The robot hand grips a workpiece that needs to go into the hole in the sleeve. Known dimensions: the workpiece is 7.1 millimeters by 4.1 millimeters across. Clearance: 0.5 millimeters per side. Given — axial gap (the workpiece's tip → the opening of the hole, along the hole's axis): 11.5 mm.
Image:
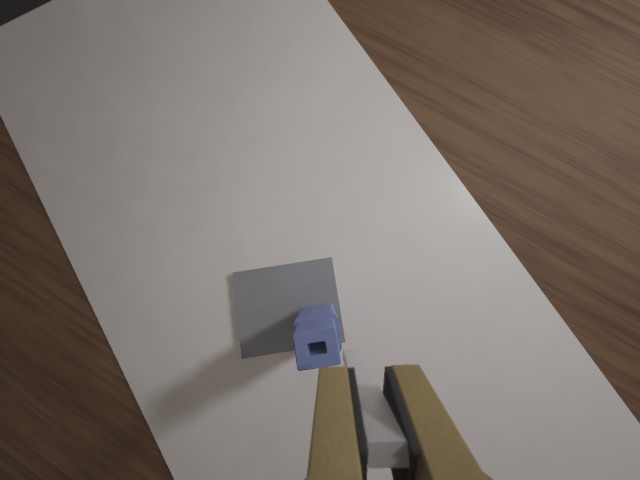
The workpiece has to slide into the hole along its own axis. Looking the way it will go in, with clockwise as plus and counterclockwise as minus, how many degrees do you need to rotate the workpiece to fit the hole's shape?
-7.1°
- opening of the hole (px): (316, 348)
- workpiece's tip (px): (352, 354)
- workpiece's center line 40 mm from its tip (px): (376, 423)
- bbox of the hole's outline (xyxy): [306, 341, 326, 356]
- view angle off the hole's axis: 17.7°
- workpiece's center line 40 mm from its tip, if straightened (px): (376, 423)
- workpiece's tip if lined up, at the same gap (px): (315, 358)
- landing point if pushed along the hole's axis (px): (348, 345)
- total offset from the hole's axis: 13.9 mm
